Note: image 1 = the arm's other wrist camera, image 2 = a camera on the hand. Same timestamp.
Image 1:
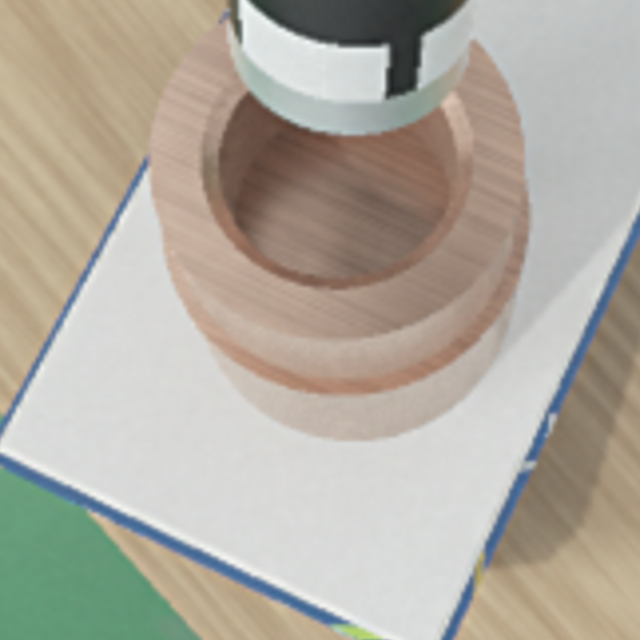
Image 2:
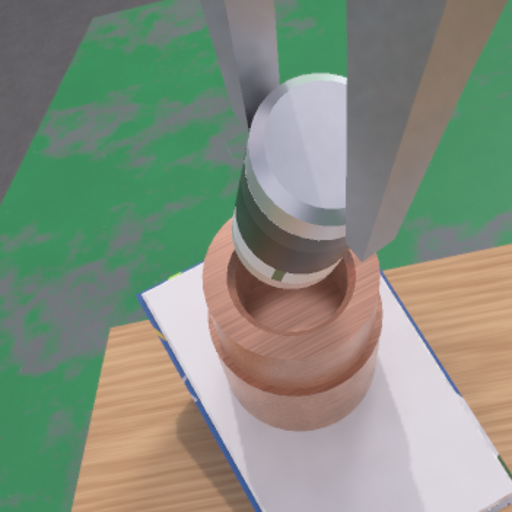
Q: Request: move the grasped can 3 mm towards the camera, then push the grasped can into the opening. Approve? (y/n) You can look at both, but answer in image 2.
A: No. That move goes the wrong way. Tilt the grasped can's rear end 9° left and 13° away from the camera, pivoting on its leading end. Move the grasped can 3 mm away from the camera. Then push it straight in.
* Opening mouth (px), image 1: (337, 156)
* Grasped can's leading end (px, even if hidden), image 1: (349, 47)
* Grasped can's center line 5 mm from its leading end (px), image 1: (351, 14)
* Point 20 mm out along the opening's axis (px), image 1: (327, 93)
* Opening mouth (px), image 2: (291, 275)
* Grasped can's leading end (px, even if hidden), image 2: (287, 235)
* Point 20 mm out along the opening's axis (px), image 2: (287, 235)
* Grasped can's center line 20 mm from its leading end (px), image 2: (301, 204)
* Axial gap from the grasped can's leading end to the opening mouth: 26 mm
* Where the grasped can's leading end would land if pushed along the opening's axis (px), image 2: (293, 288)
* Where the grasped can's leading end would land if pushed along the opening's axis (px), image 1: (359, 136)
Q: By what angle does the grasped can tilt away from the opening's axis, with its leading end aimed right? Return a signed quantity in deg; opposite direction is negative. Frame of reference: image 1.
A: -6
